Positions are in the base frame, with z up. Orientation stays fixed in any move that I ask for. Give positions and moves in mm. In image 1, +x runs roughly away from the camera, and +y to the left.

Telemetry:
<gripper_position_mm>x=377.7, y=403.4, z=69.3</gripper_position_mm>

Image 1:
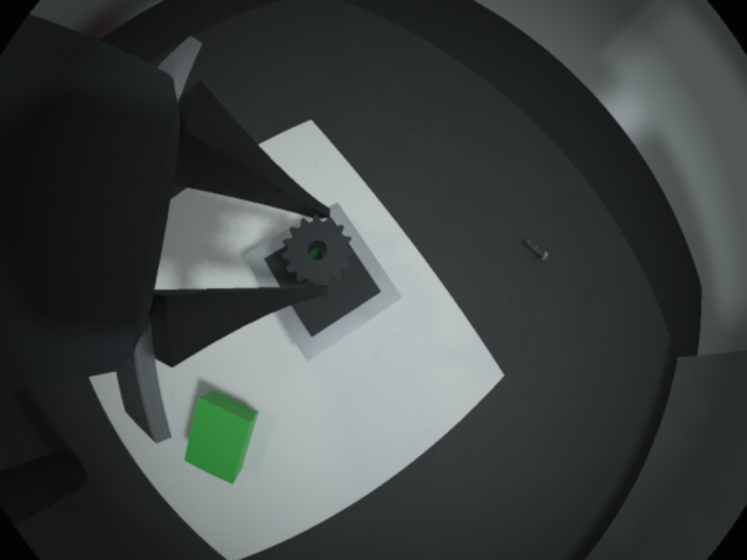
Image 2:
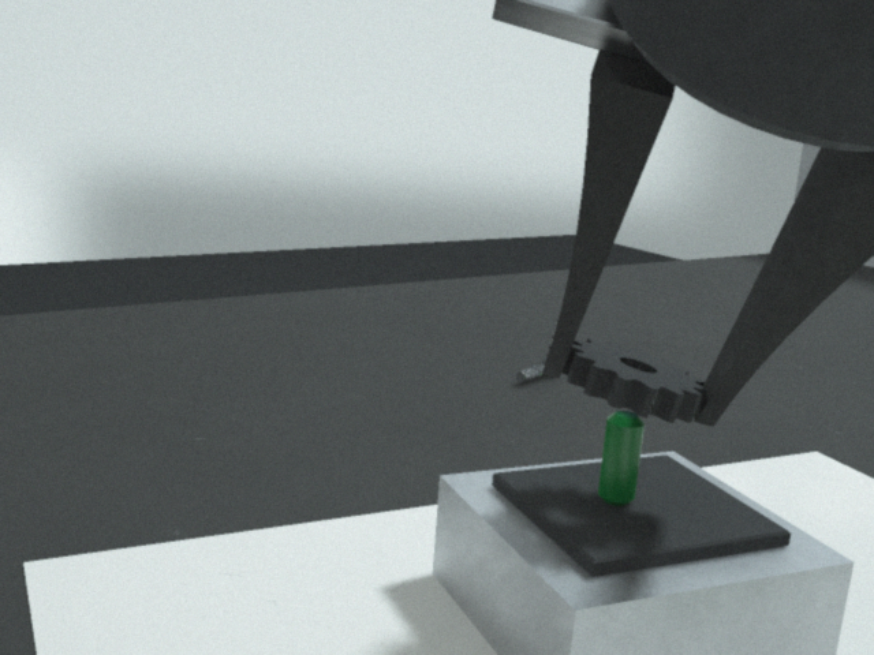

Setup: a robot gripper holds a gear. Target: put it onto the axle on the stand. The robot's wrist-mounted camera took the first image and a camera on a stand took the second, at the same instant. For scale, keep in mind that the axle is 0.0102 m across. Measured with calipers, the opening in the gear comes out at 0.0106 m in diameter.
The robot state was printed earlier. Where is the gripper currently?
x=377.7, y=403.4, z=69.3
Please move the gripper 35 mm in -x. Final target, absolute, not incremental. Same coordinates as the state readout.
x=342.7, y=403.4, z=69.3
